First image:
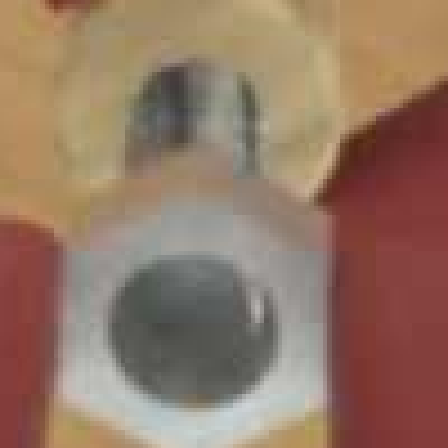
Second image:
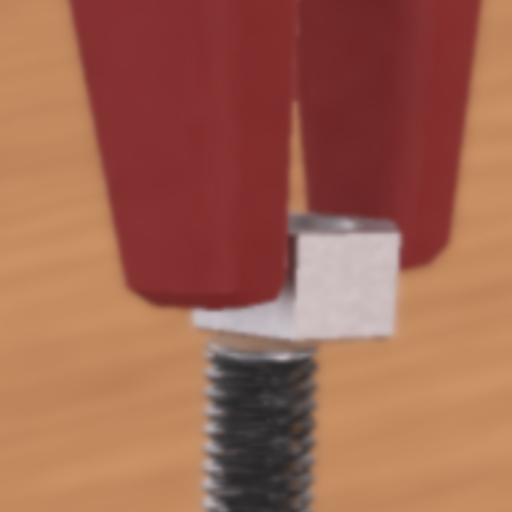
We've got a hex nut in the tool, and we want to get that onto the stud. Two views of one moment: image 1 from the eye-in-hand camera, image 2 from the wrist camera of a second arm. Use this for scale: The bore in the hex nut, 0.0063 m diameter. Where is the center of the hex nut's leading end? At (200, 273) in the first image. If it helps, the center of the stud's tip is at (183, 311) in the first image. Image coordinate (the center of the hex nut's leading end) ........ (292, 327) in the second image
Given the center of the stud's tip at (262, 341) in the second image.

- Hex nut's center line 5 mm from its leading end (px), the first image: (193, 331)
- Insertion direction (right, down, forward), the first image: [0.03, -0.39, 0.92]
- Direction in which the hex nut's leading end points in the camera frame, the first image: [0.06, -0.39, 0.92]
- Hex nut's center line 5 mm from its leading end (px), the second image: (297, 224)
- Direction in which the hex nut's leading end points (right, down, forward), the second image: [-0.05, 0.95, 0.30]
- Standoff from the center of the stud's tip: 1.0 mm
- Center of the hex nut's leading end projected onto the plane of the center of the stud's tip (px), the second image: (291, 348)
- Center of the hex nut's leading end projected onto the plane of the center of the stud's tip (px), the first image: (201, 262)
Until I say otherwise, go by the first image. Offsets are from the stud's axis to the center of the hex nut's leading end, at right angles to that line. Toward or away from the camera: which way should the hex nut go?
Away from the camera
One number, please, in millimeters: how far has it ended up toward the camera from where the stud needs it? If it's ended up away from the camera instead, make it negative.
+2.1 mm
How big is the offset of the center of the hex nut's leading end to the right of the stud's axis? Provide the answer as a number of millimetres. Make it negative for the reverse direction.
0.6
